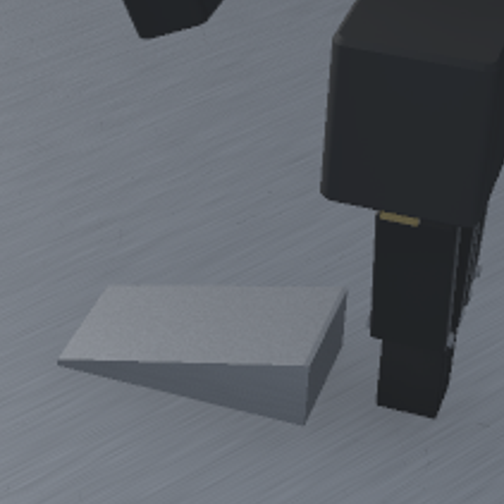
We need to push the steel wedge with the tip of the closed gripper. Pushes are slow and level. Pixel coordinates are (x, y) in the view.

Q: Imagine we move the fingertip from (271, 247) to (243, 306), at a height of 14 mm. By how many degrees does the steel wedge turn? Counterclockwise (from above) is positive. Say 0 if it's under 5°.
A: 0
